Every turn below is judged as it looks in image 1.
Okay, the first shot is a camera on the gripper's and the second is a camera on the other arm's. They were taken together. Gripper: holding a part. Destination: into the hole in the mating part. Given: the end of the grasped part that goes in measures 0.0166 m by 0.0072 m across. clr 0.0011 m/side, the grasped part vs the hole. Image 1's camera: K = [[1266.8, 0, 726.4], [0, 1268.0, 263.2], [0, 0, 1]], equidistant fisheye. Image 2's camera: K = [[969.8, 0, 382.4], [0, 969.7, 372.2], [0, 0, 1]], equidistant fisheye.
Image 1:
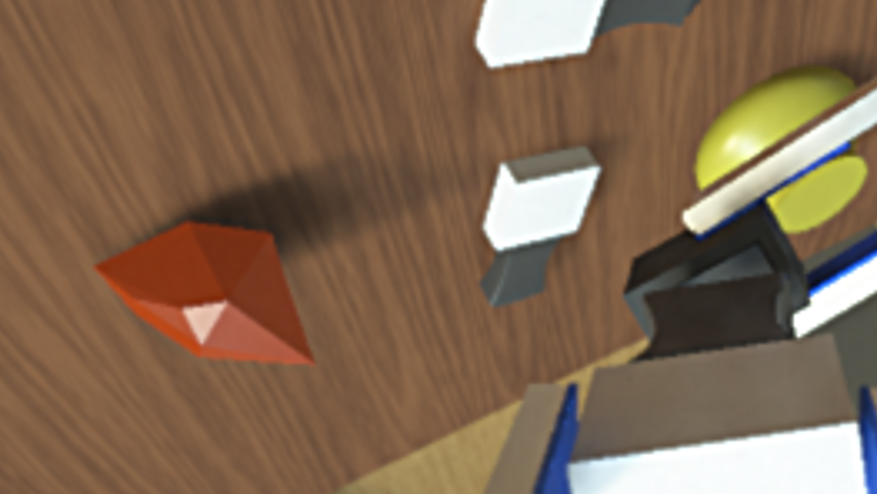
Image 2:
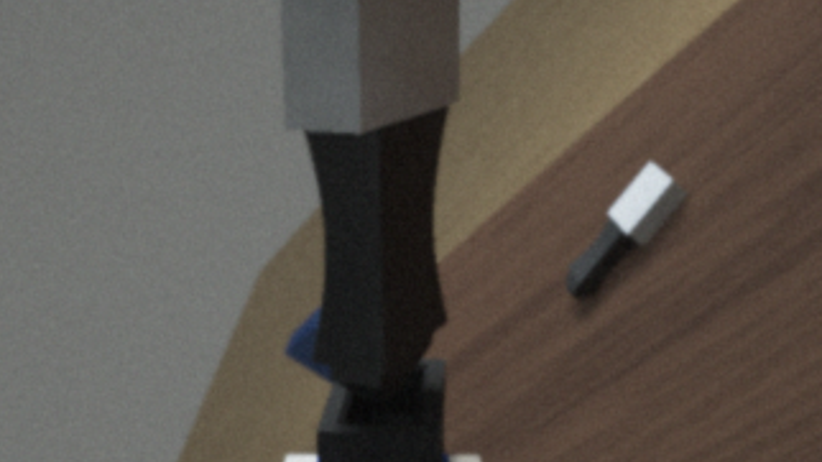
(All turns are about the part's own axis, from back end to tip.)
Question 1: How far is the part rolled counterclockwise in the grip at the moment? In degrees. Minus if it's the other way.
9

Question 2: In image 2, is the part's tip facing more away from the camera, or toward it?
Away
